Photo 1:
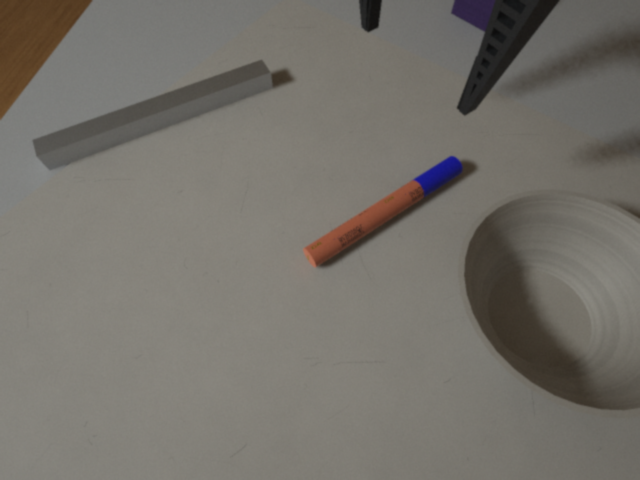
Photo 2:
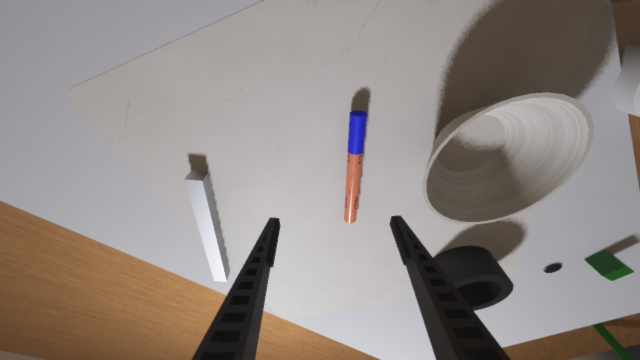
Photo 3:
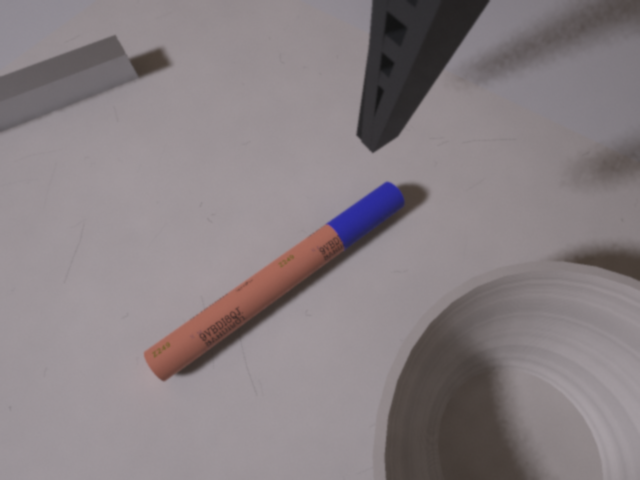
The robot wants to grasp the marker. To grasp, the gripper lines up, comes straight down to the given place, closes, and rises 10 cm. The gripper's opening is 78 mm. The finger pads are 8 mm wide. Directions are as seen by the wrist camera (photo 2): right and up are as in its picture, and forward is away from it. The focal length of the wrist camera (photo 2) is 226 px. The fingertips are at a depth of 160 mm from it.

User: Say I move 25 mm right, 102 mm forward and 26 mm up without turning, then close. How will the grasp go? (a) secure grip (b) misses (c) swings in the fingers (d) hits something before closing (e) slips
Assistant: a
